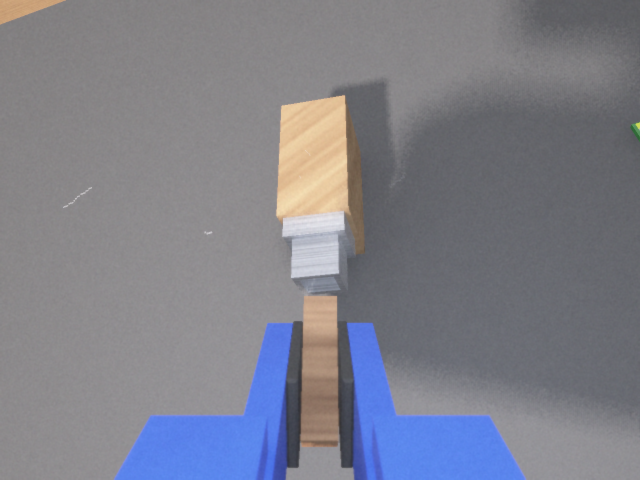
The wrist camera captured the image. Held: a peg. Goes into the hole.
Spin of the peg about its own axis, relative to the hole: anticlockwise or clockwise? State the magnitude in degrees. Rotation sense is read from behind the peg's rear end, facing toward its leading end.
clockwise, 13°
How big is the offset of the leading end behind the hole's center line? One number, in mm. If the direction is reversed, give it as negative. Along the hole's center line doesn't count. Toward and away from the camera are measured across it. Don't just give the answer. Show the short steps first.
Leading end at (320, 302), hole at (320, 285)
Gap along the axis ≈ 6.8 mm
Pushed straight in, it lands at (320, 276)
Its miss has a component of 8.8 px toward the viewer
Scale that way ≈ 1.59 px/mm
Offset = 8.8 / 1.59 = 5.5 mm
Final answer: -5.5
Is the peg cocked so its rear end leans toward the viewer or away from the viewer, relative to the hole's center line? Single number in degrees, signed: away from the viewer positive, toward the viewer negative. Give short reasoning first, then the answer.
If it were straight, the peg would be seen about 69° from end-on
It's seen about 66° from end-on
Its rear end leans 69 - 66 = 3° toward the viewer, so its leading end points away from the viewer
Final answer: -3
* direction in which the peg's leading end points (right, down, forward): [0.01, -0.86, 0.51]
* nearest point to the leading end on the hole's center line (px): (320, 310)
